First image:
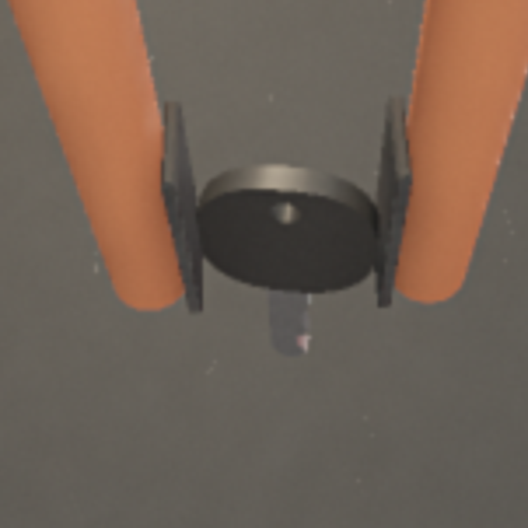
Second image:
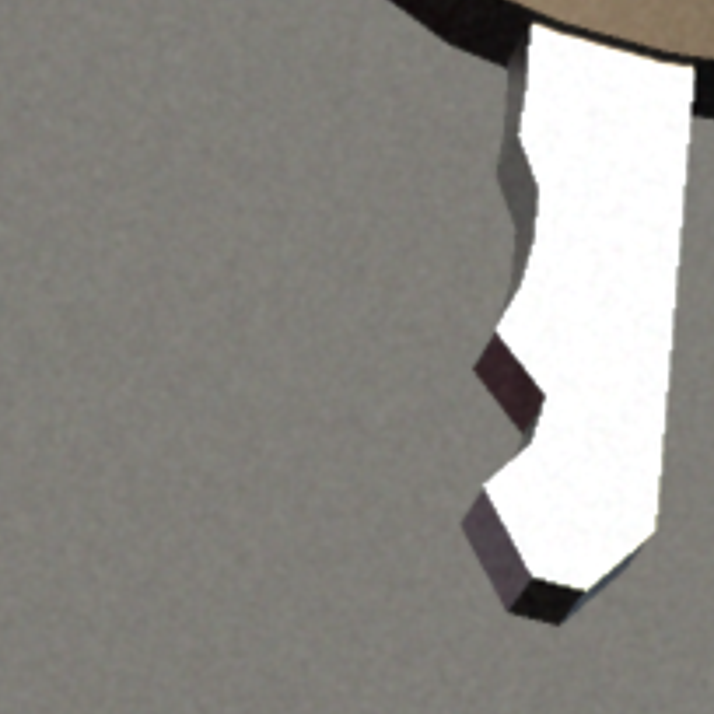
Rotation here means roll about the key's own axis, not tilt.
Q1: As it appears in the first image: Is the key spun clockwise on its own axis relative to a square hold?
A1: yes
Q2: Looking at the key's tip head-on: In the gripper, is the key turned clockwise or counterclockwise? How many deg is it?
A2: 9° counterclockwise
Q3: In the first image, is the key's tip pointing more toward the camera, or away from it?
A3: away
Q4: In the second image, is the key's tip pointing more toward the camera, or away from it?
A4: toward
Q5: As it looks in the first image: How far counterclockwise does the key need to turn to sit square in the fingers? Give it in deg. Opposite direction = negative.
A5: 9
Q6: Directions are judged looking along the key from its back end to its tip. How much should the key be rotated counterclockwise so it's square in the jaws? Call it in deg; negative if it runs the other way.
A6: 9
